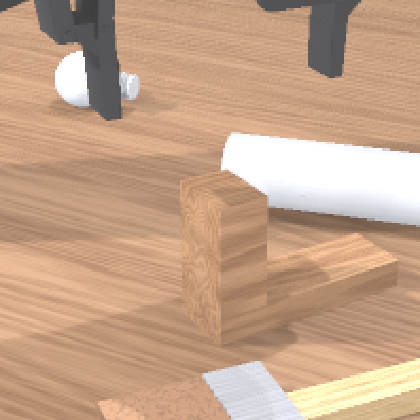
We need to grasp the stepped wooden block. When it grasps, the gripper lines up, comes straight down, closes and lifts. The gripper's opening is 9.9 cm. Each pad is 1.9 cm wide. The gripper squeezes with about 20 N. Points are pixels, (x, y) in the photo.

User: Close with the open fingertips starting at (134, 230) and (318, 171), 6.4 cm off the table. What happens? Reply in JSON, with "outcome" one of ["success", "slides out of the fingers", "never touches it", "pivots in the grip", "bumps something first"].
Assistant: {"outcome": "success"}
